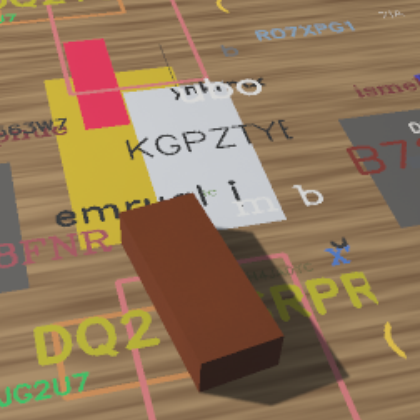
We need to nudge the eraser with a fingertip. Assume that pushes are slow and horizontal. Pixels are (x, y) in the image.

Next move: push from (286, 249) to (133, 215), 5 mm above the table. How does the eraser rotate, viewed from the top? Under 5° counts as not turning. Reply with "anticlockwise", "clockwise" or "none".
anticlockwise

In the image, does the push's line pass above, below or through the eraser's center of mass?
Above it

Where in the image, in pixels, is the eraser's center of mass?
(195, 285)

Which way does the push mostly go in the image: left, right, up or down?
left
